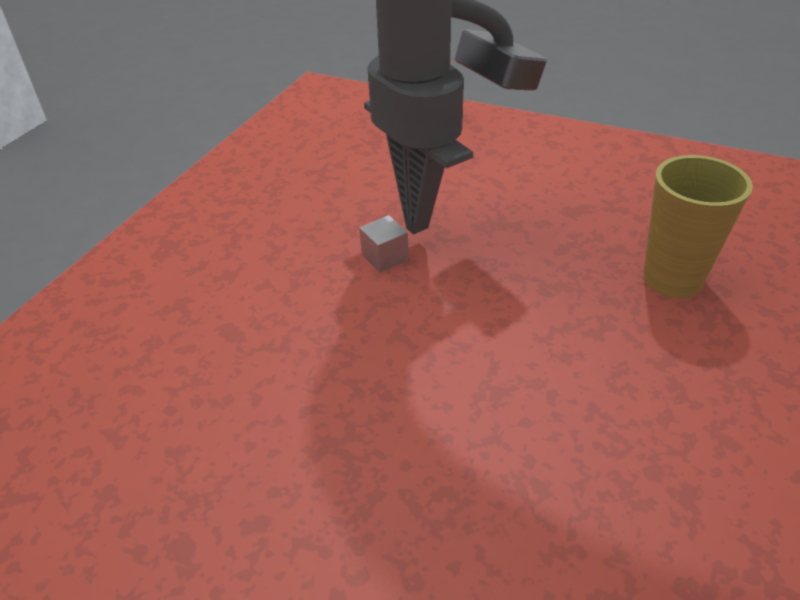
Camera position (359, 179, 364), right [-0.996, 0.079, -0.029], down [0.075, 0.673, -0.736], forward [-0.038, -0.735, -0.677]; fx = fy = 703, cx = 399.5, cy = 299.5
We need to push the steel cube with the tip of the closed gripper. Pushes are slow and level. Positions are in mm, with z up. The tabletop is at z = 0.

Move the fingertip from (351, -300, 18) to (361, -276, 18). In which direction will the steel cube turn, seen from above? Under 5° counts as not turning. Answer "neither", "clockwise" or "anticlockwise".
anticlockwise
